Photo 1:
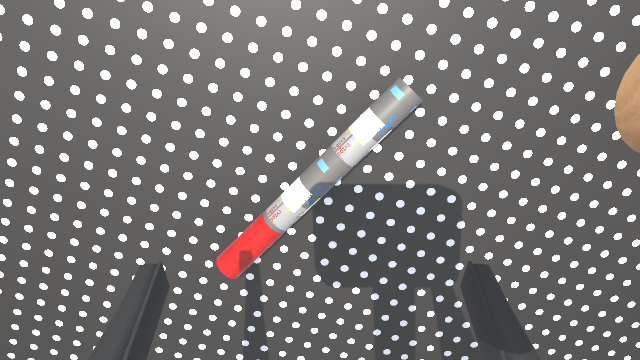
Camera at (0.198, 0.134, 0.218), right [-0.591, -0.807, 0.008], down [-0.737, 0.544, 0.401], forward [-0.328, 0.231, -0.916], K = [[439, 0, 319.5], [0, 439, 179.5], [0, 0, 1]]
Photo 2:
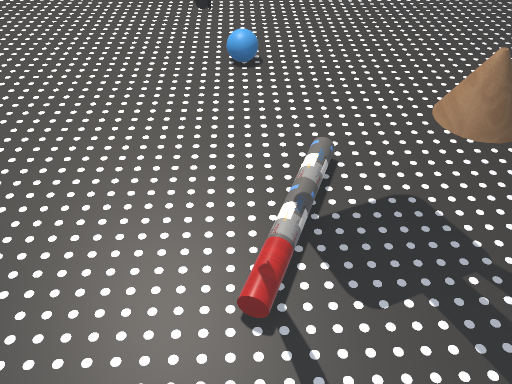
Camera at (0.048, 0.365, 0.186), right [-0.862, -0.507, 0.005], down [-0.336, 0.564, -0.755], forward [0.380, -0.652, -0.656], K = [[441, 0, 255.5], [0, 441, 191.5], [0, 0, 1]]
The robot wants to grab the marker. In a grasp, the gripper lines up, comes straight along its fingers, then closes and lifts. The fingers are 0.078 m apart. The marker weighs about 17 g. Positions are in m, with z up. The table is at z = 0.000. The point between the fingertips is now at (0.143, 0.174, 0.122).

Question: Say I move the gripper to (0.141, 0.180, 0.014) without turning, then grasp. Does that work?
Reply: No

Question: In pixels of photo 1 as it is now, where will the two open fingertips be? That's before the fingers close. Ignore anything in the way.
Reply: (229, 150) and (387, 151)

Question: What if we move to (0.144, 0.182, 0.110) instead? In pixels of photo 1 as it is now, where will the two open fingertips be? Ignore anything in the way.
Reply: (156, 257) and (424, 257)

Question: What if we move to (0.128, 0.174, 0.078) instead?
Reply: (232, 228) and (446, 228)
